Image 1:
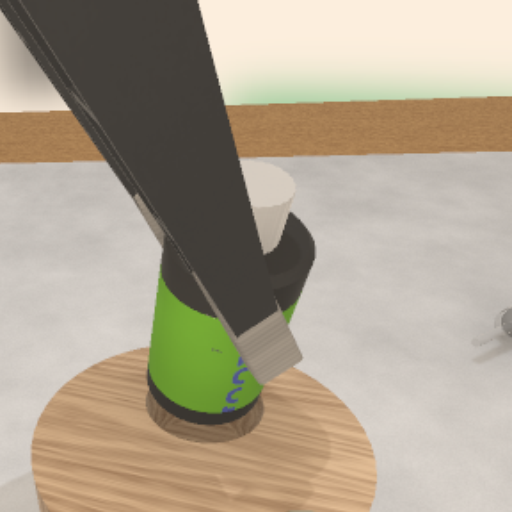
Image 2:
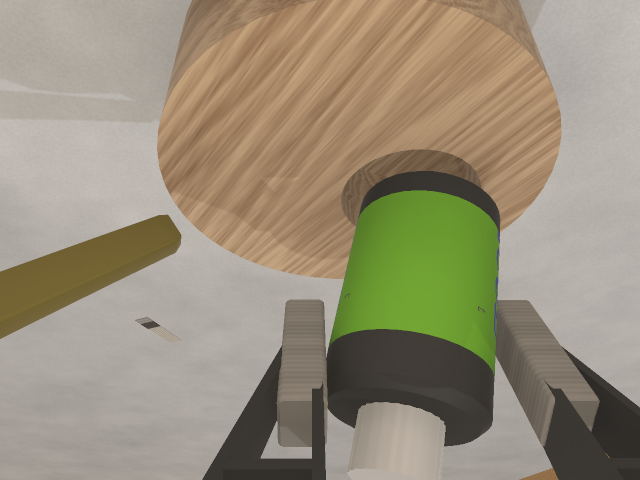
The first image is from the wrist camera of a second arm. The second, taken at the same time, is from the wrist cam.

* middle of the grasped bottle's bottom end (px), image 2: x=429, y=212
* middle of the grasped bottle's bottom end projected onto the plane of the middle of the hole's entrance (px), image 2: x=427, y=201
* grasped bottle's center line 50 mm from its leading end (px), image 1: x=238, y=243
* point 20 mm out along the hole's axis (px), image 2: x=418, y=265
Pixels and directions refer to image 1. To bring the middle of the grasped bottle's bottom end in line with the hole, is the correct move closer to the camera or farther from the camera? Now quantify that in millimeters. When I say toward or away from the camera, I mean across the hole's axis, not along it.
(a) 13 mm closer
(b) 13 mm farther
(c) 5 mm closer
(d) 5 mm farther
c
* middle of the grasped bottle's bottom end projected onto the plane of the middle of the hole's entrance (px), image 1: x=201, y=392
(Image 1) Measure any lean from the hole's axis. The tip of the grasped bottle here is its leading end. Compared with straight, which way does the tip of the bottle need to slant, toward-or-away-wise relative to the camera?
Toward the camera
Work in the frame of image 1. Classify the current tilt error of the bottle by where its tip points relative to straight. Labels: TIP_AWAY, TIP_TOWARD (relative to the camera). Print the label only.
TIP_AWAY
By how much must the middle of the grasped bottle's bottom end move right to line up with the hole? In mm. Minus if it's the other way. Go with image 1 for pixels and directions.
+1
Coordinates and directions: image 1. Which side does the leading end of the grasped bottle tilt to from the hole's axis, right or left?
left
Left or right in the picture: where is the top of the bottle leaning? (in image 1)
Right
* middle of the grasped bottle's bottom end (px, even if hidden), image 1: x=202, y=382
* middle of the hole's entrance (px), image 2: x=410, y=198
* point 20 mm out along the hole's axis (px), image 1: x=210, y=346
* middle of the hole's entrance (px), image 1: x=204, y=402
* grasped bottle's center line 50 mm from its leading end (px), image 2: x=403, y=405
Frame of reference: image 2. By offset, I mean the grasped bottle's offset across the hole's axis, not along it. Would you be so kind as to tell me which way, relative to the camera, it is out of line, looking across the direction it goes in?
Away from the camera
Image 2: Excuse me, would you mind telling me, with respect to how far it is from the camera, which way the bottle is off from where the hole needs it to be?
Too far from the camera
